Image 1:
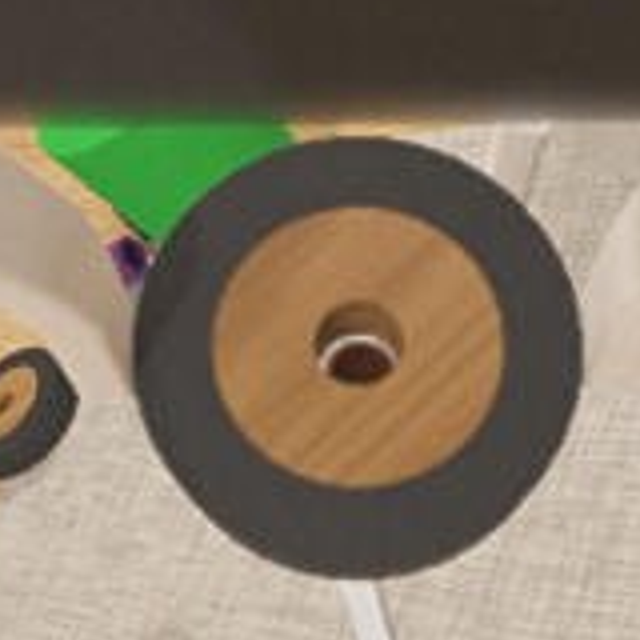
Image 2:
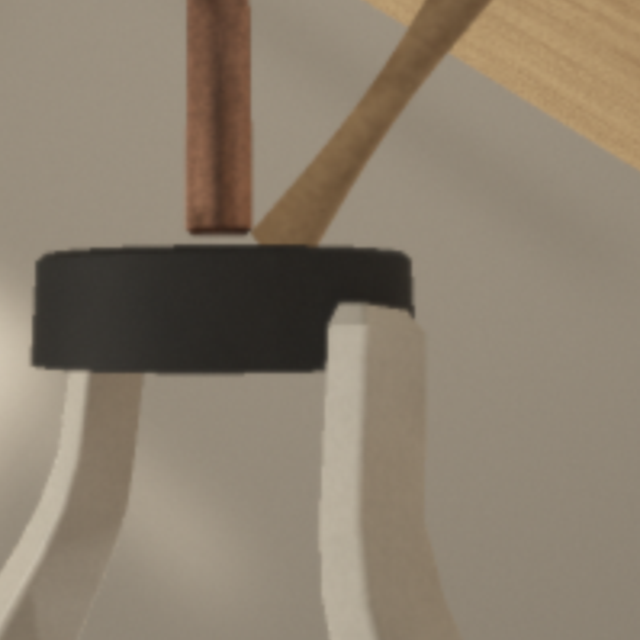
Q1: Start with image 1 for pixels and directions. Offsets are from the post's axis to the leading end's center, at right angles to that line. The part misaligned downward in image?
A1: Yes
